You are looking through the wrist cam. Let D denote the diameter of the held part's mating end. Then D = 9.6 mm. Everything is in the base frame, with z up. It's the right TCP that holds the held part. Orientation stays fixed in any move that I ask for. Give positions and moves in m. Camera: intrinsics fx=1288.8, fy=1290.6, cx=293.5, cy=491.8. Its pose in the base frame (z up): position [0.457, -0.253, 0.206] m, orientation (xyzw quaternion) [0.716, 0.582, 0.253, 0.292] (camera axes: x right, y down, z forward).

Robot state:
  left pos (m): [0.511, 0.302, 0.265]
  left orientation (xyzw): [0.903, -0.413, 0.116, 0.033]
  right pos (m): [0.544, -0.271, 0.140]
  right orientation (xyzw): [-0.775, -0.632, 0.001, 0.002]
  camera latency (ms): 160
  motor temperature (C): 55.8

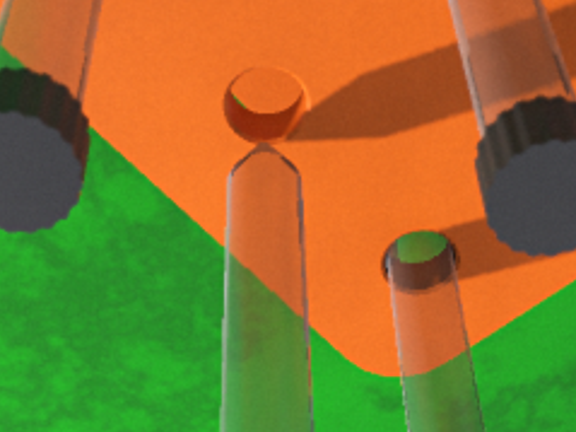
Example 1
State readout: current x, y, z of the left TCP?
[0.511, 0.302, 0.265]
